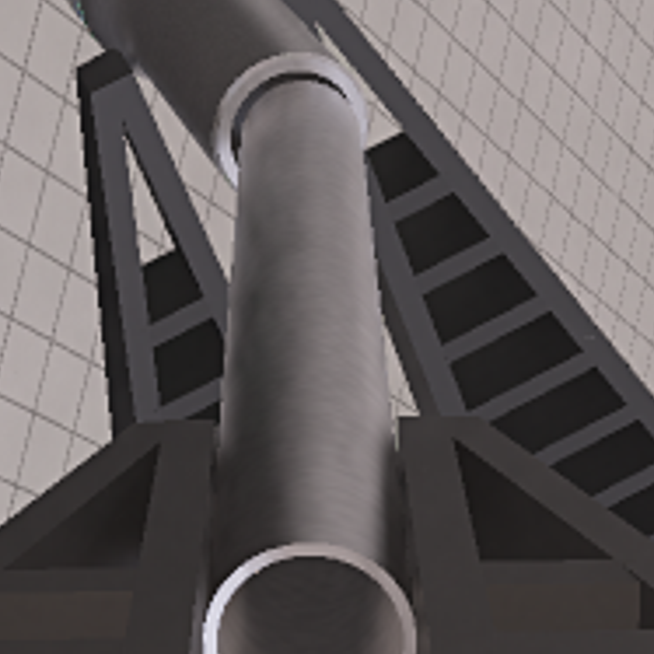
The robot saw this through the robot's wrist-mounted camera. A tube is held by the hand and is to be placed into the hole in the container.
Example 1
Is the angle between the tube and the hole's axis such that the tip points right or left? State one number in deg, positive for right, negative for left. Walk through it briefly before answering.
Tip at (301, 140)
50 mm back along its center line: (304, 313)
If it were straight, that would be at (521, 399)
The difference has a component of 208.1 px left
At about 14.65 px/mm, that's 208.1 / 14.65 = 14.2 mm
Its rear end leans asin(14.2 / 50) = 16° that way, so its tip points right
=> 16

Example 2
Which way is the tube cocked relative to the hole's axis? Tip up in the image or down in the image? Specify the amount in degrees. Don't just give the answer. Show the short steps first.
Tip at (301, 140)
50 mm back along its center line: (304, 313)
If it were straight, that would be at (521, 399)
The difference has a component of 96.3 px up in the image
At about 13.92 px/mm, that's 96.3 / 13.92 = 6.9 mm
Its rear end leans asin(6.9 / 50) = 8° that way, so its tip points down in the image
=> Down, 8°

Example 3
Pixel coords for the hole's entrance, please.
(292, 133)

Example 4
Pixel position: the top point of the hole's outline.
(293, 71)

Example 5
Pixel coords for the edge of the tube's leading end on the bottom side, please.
(301, 198)

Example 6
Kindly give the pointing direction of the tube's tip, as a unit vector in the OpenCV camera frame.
[0.00, -0.36, 0.93]

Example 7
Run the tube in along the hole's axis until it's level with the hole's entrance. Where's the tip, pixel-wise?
(295, 133)

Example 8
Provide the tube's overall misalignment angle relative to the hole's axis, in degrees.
18°

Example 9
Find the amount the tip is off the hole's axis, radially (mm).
0.2 mm
